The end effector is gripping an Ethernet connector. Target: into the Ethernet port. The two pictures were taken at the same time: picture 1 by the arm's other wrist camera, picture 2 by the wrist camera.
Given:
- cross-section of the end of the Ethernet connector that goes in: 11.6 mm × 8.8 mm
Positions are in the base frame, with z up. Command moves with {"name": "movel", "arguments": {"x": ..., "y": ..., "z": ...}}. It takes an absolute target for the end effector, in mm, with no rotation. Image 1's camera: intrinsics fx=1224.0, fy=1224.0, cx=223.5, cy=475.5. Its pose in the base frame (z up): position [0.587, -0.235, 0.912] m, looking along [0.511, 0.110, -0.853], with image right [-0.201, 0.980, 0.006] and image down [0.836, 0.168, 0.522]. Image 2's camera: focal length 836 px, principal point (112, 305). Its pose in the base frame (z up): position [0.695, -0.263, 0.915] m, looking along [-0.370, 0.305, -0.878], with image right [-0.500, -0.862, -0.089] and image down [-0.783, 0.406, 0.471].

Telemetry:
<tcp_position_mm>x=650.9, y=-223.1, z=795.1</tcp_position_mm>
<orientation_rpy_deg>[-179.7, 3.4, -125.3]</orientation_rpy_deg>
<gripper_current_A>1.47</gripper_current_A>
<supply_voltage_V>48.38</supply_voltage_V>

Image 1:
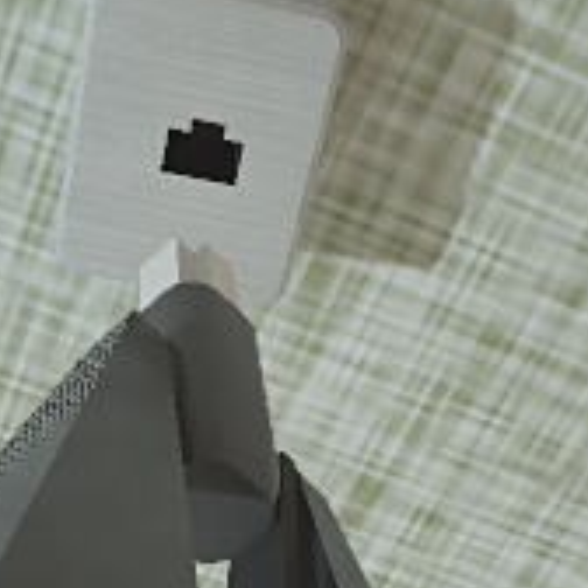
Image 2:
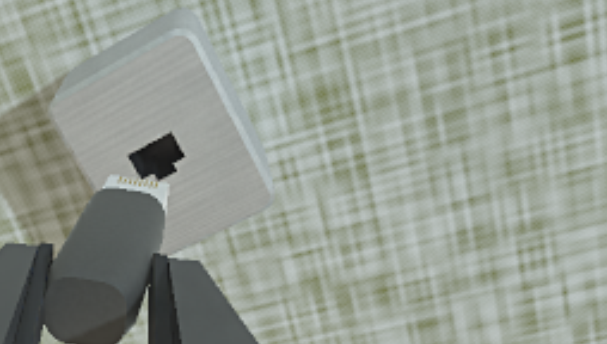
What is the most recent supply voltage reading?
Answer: 48.38 V
